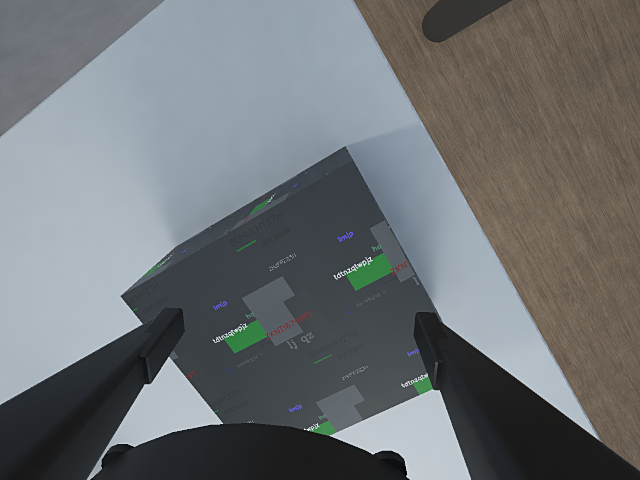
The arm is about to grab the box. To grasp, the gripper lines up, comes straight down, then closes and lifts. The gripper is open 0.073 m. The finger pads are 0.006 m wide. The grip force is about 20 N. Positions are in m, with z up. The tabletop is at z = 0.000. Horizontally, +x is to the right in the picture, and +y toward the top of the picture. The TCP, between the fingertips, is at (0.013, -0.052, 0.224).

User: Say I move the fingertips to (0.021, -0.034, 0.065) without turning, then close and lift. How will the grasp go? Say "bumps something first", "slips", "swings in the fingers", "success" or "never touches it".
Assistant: slips
